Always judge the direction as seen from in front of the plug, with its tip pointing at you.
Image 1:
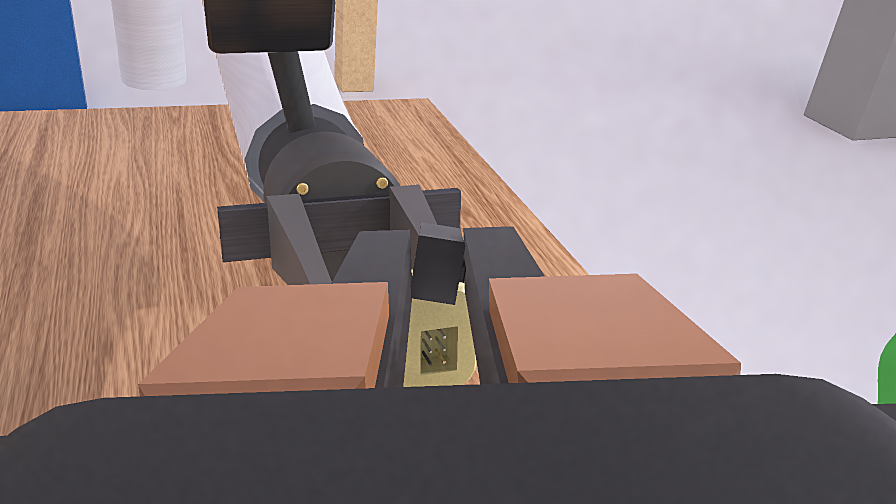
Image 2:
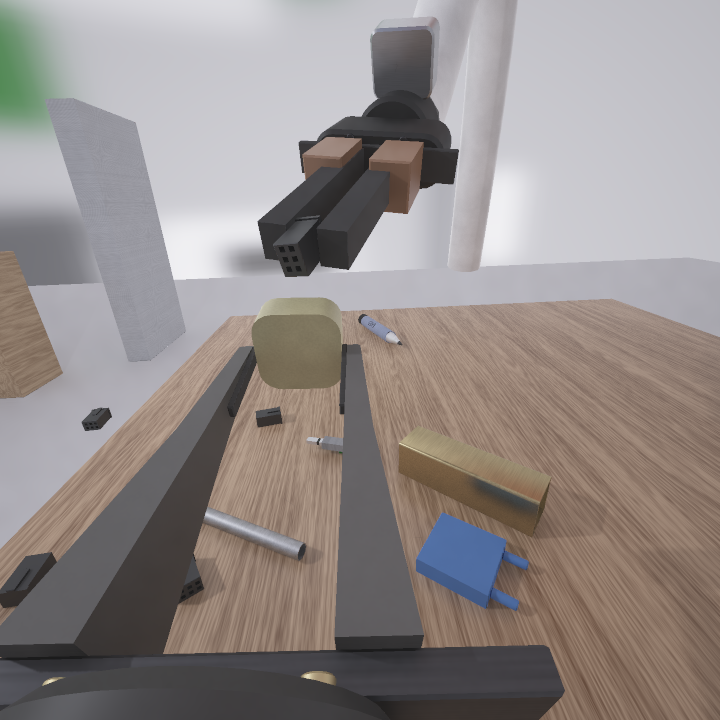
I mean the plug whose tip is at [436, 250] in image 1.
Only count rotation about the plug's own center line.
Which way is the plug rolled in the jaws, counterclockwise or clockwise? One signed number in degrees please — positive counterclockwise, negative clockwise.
11

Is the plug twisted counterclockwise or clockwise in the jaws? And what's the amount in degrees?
counterclockwise, 11°
